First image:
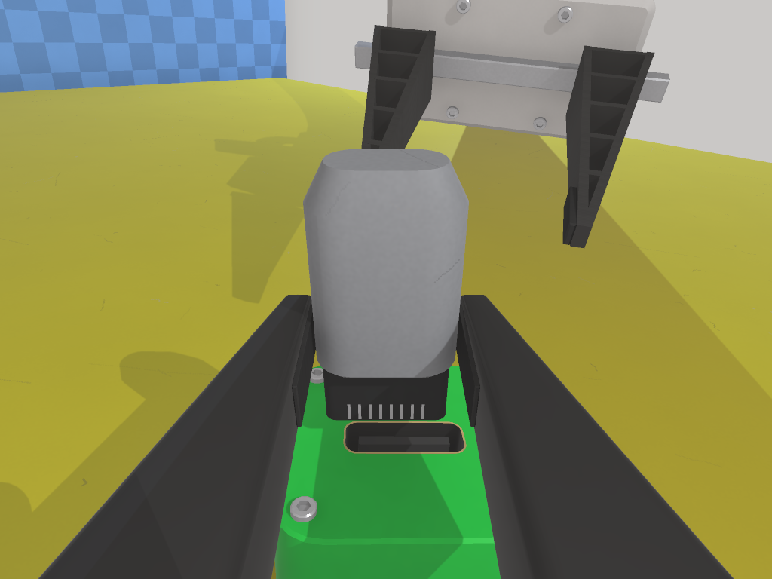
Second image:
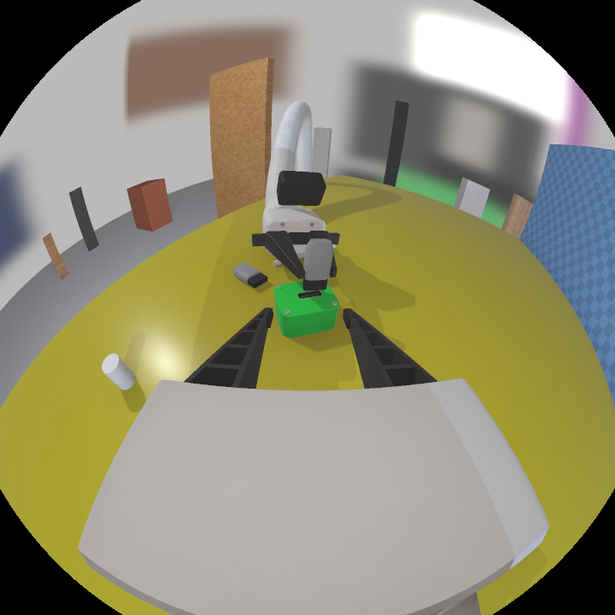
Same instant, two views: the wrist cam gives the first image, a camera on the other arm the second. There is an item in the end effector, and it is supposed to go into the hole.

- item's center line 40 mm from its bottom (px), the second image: (319, 247)
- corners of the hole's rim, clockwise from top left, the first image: (345, 422), (458, 423), (466, 452), (345, 452)

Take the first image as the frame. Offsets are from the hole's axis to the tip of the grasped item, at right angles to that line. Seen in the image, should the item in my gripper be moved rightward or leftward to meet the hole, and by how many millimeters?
Rightward, 3.8 mm

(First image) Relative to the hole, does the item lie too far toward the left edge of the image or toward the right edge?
It lies too far toward the left edge.

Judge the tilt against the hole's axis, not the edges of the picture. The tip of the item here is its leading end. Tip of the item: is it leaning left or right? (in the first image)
Right.

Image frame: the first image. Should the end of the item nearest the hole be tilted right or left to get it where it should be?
left
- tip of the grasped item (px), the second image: (314, 288)
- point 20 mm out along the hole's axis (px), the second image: (311, 276)

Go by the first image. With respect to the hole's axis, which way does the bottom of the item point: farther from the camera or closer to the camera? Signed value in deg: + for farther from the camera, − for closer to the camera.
4.2
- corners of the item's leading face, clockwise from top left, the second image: (302, 286), (324, 285), (326, 289), (303, 291)
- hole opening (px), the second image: (309, 294)
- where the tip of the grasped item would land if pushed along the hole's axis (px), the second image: (313, 294)
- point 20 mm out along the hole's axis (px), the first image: (412, 347)
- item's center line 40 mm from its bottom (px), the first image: (385, 197)
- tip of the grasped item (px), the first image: (385, 407)

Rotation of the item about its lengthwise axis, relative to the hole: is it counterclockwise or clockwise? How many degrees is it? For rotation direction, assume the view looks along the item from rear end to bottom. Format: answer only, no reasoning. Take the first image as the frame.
clockwise, 2.9°

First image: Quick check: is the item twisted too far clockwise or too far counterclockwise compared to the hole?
clockwise
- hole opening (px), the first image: (404, 437)
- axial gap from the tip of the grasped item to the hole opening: 6.7 mm
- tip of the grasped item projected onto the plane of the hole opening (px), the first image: (384, 435)

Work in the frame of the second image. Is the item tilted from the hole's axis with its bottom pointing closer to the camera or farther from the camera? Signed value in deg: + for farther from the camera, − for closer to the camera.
-4.8

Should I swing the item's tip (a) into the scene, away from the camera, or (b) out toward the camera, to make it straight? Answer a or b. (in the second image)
a
